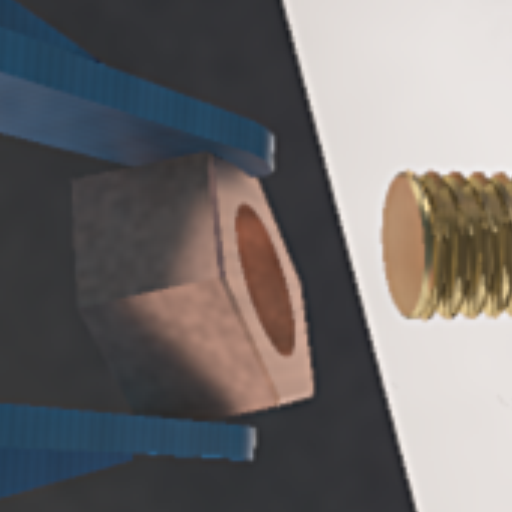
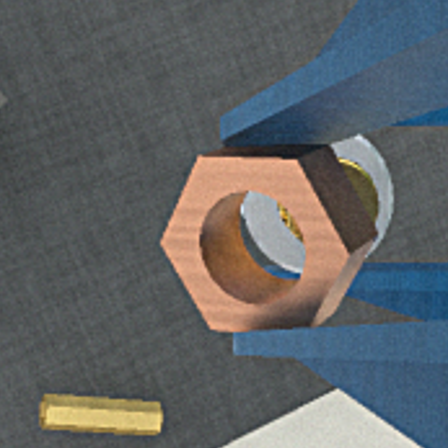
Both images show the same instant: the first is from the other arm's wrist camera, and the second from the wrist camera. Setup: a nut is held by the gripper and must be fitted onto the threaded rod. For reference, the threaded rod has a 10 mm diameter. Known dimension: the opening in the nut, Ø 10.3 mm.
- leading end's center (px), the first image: (266, 281)
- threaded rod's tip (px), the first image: (401, 246)
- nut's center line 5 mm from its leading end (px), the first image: (191, 298)
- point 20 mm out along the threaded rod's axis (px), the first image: (55, 248)
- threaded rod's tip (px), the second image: (333, 206)
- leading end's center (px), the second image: (288, 227)
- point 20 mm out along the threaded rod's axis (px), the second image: (356, 215)
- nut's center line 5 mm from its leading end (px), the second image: (267, 239)
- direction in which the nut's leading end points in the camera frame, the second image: [0.38, -0.39, 0.84]
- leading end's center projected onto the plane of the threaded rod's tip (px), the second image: (283, 223)
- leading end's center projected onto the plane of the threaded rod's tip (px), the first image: (382, 279)
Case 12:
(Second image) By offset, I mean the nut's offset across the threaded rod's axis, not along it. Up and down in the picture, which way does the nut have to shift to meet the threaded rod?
Up
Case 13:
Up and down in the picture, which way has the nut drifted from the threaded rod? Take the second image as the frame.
Down
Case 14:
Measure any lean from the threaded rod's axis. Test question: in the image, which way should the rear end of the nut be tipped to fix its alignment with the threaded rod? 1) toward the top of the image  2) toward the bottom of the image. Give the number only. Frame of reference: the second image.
1
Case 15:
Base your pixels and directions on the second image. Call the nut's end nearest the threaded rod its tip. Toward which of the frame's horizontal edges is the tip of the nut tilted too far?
Toward the top edge
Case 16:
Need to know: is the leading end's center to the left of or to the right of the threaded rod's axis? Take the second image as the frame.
left
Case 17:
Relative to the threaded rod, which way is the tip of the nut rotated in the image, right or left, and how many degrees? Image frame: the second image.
Right, 25.9 degrees
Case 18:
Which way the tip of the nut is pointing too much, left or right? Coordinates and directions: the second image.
It points too much to the right.
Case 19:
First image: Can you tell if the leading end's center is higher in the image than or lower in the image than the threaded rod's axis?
lower
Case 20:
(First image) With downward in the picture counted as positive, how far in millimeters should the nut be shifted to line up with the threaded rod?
-2.2 mm
